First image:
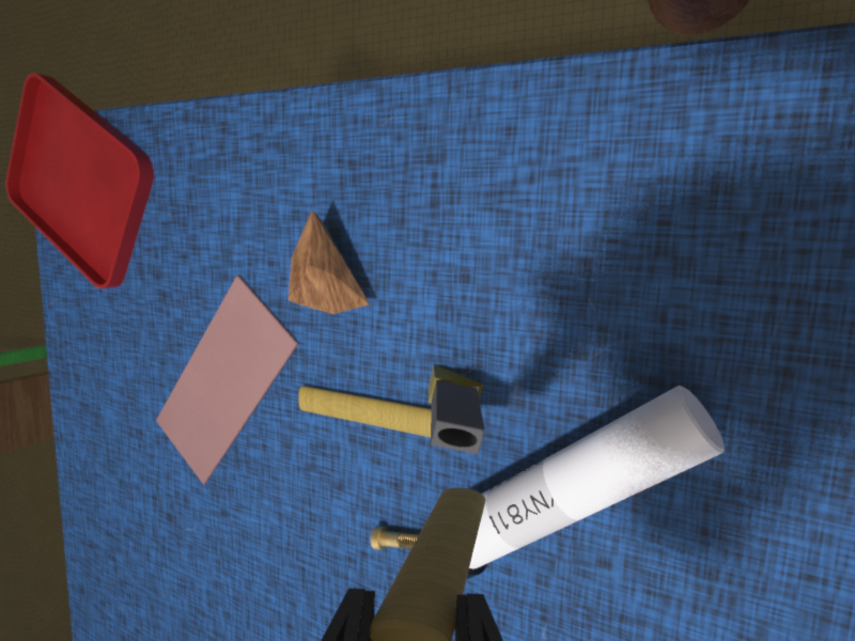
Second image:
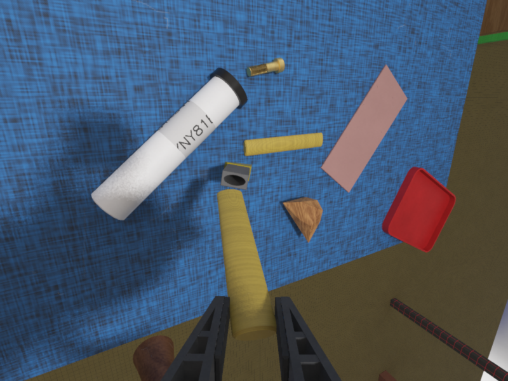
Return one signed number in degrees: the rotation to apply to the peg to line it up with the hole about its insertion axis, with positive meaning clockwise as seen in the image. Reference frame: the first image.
10

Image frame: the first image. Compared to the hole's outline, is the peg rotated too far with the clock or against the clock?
against

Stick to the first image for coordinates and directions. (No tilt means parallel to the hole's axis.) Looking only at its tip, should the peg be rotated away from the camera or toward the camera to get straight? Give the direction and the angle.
Toward the camera, 18°

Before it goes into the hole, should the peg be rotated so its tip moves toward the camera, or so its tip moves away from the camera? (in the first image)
It should be rotated so its tip moves toward the camera.

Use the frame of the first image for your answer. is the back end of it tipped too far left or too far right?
left

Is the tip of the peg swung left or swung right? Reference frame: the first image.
It's swung right.
